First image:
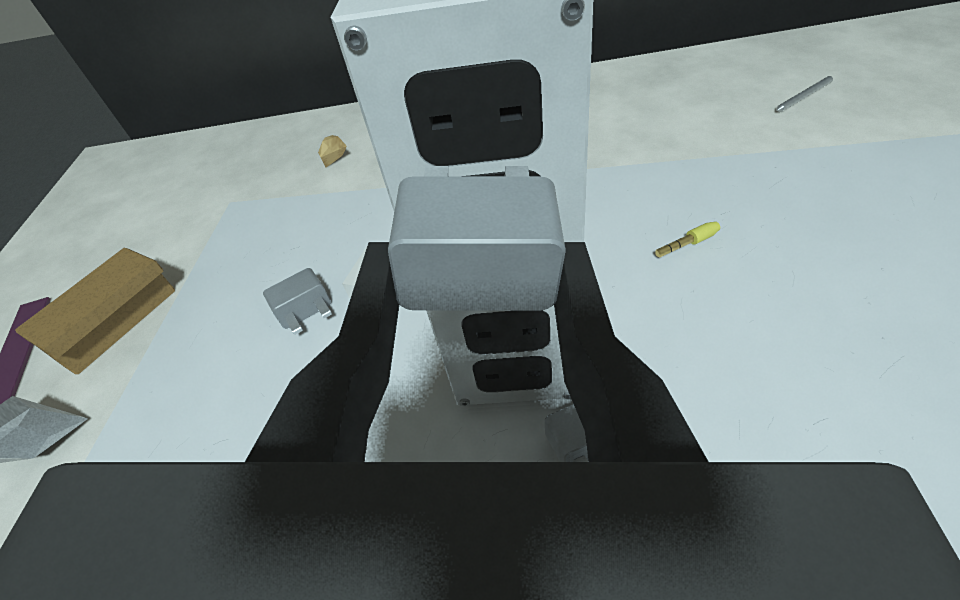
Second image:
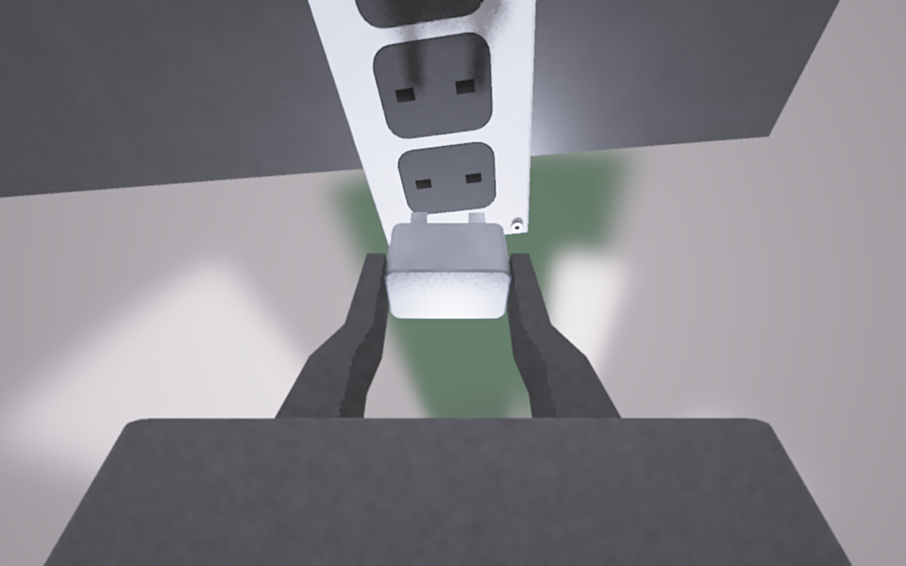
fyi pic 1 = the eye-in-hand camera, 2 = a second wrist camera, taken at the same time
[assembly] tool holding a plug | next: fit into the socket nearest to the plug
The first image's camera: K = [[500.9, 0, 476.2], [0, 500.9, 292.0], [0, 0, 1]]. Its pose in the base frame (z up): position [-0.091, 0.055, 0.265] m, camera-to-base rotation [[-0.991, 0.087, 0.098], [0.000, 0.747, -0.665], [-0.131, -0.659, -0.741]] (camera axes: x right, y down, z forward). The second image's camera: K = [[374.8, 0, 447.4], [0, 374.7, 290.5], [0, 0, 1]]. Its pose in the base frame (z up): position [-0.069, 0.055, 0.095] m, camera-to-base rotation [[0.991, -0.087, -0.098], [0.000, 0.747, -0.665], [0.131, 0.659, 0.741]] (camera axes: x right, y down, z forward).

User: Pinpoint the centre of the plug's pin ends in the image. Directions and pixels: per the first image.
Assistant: [476, 170]
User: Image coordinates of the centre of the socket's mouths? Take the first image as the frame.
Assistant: [475, 118]
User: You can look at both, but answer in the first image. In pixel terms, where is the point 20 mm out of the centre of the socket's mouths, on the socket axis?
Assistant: [475, 154]
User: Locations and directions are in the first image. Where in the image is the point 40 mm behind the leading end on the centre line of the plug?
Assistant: [476, 274]
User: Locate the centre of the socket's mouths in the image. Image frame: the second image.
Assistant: [448, 181]
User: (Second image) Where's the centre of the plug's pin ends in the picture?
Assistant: [447, 215]
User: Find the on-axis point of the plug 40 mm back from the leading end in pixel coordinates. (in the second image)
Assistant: [447, 293]
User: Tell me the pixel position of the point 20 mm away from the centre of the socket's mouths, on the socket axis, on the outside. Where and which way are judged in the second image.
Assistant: [448, 208]
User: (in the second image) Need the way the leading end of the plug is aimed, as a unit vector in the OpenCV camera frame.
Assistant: [0.00, -0.75, 0.66]
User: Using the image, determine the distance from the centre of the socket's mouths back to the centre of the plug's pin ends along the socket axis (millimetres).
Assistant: 26.2 mm
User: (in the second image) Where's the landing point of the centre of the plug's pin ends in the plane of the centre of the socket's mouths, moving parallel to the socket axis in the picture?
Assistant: [447, 178]
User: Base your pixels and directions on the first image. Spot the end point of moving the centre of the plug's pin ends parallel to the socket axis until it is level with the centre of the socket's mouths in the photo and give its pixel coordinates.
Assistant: [476, 121]
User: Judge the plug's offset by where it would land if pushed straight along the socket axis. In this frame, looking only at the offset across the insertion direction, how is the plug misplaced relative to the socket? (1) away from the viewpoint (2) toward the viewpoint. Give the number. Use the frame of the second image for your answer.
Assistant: 2
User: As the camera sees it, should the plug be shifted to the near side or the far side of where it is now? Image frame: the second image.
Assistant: the far side
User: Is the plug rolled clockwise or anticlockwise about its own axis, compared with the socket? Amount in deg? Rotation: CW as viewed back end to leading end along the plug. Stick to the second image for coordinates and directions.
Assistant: clockwise, 8 degrees
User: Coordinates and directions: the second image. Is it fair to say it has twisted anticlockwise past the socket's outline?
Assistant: No
